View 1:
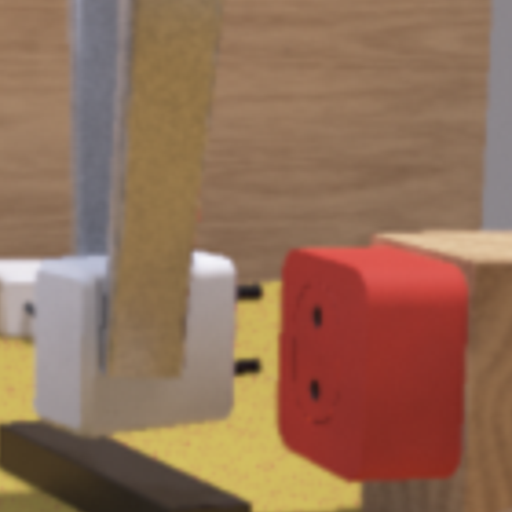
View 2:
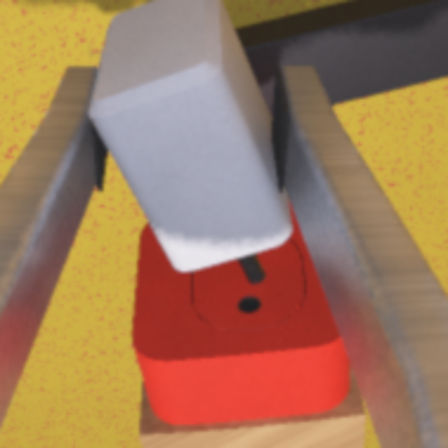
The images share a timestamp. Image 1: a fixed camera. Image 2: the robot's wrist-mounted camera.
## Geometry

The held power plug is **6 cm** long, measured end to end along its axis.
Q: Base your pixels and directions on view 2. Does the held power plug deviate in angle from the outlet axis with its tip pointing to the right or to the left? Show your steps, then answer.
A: Tip at x=255, y=250
50 mm back along its center line: x=173, y=79
If it were straight, that would be at x=232, y=69
The difference has a component of 60.0 px to the left
At about 4.99 px/mm, that's 60.0 / 4.99 = 12.0 mm
Its tail end leans asin(12.0 / 50) = 14° that way, so its tip points to the right
Answer: Right
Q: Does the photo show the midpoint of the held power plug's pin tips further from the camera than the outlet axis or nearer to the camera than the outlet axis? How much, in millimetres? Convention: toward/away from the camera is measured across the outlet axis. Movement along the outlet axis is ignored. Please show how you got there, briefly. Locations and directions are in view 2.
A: View 2: tip at x=255, y=250, outlet at x=247, y=277
View 1: tip at x=259, y=328, outlet at x=316, y=353
Let g be the gap along the axis, d the offset away from view 2's camera, and s the offset to the right in view 2
s ≈ 2.7 mm
In view 2 it looks 5.9 mm out along the axis: 0.7 g + 0.71 d - 0.01 s = 5.9
In view 1 it looks -6.5 mm across the axis (down is positive): 0.99 d - 0.15 s = -6.5
Solving: g = 14.7 mm, d = -6.2 mm
Answer: Nearer, 6.2 mm
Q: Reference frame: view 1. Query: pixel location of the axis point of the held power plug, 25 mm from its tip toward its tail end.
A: x=178, y=336
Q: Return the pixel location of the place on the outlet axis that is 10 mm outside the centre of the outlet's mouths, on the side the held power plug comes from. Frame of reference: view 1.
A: x=280, y=354
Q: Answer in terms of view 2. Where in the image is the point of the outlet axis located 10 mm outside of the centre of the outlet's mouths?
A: x=244, y=249
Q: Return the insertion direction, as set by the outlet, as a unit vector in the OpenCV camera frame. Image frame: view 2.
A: [0.17, 0.85, 0.51]
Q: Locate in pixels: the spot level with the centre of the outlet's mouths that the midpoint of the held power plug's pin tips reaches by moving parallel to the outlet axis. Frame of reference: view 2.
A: x=260, y=293
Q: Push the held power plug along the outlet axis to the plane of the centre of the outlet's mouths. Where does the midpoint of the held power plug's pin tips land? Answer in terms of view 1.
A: x=312, y=327
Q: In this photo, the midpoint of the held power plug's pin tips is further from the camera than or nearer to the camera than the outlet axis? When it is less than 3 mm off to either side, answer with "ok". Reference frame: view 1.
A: ok
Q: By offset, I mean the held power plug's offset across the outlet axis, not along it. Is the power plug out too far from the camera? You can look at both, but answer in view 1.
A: Yes
